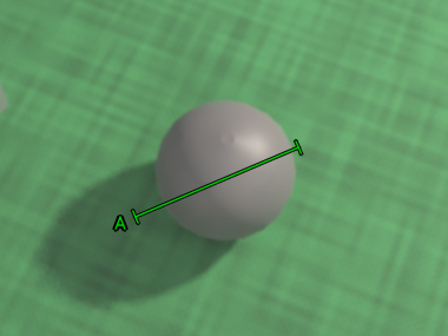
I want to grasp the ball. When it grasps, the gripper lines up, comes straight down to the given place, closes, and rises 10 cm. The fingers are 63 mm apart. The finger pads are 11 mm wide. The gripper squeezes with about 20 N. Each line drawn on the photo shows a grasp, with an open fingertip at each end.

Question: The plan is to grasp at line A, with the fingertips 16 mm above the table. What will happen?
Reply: It's held firmly, and lifts cleanly.
